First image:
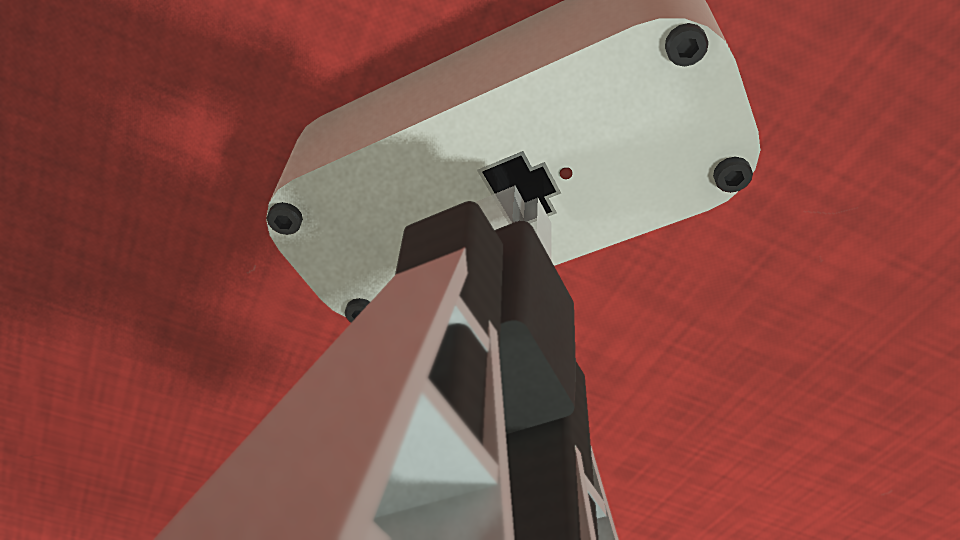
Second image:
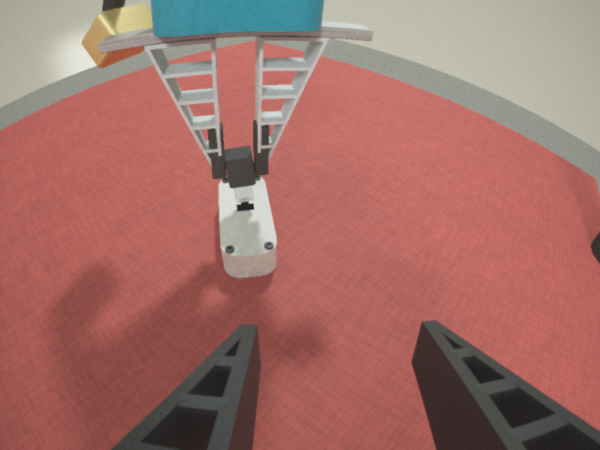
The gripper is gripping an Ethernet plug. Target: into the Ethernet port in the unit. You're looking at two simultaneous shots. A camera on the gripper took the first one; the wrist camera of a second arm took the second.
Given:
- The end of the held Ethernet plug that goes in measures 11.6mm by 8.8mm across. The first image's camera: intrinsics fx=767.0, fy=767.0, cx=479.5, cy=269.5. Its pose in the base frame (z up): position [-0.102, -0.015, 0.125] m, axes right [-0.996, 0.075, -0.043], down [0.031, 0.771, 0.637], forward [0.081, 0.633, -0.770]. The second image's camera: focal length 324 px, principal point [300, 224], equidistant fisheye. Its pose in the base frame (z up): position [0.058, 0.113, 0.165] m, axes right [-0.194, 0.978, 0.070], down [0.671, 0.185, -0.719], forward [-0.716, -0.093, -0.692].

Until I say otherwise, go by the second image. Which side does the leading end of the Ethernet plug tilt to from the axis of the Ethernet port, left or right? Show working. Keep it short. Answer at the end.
Leading end at [245, 198]
30 mm back along its center line: [239, 161]
If it were straight, that would be at [243, 160]
The difference has a component of 4.1 px left
At about 1.65 px/mm, that's 4.1 / 1.65 = 2.5 mm
Its tail end leans asin(2.5 / 30) = 5° that way, so its leading end points right
Final answer: Right

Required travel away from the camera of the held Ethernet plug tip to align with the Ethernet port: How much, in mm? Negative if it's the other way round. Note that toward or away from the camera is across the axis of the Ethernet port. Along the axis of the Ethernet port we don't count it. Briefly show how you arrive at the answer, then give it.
The second image: leading end at [245, 198], Ethernet port at [245, 207]
The first image: leading end at [512, 222], Ethernet port at [517, 191]
Let g be the gap along the axis, d the offset away from the second image's camera, and s the offset to the right in the second image
s ≈ 0.0 mm
In the second image it looks 5.4 mm out along the axis: 0.76 g + 0.65 d = 5.4
In the first image it looks -0.8 mm across the axis (right is positive): 0.92 d + 0.4 s = -0.8
Solving: g = 7.8 mm, d = -0.9 mm
Final answer: +0.9

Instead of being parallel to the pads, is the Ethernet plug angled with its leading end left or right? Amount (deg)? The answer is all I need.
5 degrees right

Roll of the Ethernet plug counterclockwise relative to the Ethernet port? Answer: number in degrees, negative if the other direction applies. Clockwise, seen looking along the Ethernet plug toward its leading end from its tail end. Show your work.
Across its leading end, its midline runs from [236, 200] to [253, 197]
Matched to the Ethernet port, that would run from [236, 200] to [253, 197]
So it's rolled about 0°
Final answer: 0

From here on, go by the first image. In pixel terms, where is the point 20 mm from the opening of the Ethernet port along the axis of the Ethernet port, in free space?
[516, 270]

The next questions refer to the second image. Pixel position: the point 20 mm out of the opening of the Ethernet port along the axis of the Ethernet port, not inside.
[244, 183]

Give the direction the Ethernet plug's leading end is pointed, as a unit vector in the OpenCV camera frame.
[0.01, 0.71, 0.71]

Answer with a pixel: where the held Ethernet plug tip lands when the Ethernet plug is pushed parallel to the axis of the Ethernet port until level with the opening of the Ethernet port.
[245, 207]

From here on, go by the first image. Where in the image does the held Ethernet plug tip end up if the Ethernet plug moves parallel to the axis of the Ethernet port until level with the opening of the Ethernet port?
[512, 193]

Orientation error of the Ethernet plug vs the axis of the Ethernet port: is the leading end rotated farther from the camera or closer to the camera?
Farther

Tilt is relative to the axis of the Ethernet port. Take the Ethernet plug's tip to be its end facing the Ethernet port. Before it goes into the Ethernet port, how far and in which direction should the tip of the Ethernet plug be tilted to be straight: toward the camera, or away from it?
4° toward the camera
